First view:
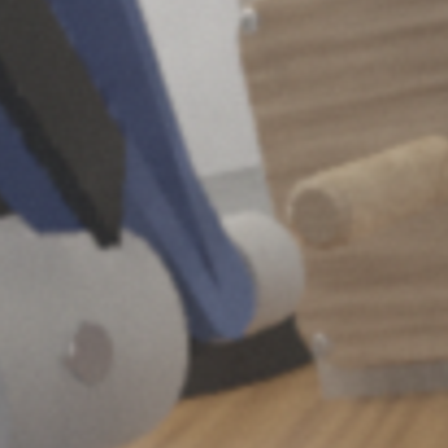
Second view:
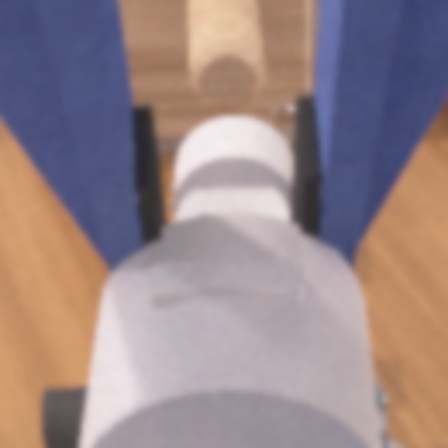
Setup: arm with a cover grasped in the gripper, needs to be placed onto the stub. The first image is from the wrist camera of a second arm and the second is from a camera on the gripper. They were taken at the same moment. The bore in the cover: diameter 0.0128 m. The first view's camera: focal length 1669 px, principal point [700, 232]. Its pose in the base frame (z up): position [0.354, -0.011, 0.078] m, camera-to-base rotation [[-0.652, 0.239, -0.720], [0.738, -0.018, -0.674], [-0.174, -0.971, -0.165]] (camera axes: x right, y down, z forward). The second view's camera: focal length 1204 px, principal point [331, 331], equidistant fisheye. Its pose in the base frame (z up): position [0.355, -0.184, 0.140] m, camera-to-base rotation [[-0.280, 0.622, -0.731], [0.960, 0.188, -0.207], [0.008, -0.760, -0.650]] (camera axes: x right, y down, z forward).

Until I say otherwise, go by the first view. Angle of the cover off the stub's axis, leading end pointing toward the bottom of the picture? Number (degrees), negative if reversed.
+2
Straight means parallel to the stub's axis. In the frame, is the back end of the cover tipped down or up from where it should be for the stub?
up
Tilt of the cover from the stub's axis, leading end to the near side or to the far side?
Near side
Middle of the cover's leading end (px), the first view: [257, 268]
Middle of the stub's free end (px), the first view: [315, 215]
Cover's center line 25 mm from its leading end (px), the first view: [151, 305]
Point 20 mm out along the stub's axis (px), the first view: [247, 242]
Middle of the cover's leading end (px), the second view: [235, 167]
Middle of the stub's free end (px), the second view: [227, 81]
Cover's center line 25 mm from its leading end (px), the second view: [233, 262]
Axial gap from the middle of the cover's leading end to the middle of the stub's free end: 19.3 mm
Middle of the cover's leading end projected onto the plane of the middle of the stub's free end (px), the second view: [230, 104]
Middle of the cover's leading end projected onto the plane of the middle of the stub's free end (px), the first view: [322, 241]
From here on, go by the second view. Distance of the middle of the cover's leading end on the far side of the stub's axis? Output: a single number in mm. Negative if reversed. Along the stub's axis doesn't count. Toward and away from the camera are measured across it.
+4.5
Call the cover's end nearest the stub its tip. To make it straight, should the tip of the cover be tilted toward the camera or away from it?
The tip should be tilted 2° toward the camera.
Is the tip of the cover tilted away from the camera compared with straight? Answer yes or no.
yes
